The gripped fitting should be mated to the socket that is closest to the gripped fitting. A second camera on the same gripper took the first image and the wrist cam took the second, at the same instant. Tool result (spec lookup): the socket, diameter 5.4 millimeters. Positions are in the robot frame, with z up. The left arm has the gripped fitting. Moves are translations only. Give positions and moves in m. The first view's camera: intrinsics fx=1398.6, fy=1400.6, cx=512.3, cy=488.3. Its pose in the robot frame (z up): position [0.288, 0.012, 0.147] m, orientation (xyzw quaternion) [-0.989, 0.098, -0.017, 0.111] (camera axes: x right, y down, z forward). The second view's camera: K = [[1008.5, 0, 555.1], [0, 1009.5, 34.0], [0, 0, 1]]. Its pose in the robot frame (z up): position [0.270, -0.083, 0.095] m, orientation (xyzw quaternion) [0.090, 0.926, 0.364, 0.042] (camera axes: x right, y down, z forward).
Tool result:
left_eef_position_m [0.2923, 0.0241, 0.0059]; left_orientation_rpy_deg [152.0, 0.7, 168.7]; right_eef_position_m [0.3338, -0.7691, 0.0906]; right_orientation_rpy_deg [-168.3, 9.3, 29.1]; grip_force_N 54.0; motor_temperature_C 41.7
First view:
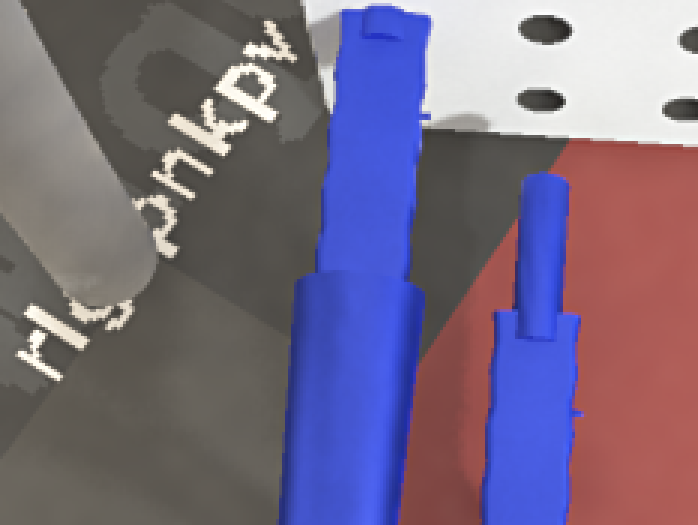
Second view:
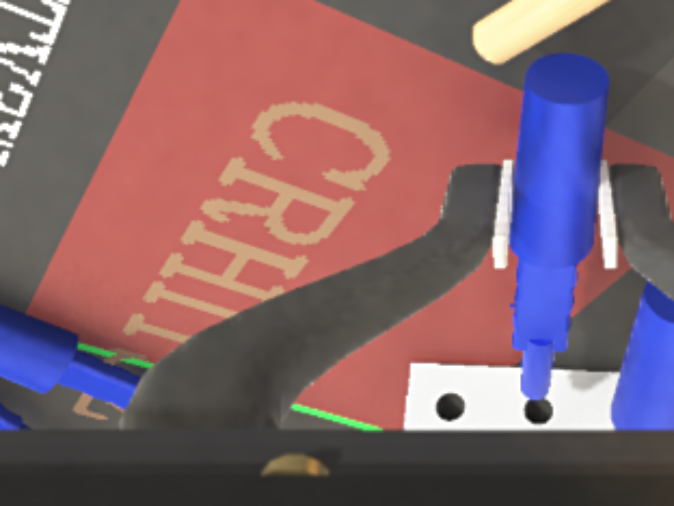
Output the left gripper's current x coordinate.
0.2923
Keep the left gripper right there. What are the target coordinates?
[0.2923, 0.0241, 0.0059]
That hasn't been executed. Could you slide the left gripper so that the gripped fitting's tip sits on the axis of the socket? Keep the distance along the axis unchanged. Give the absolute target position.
[0.2913, 0.0244, 0.0052]
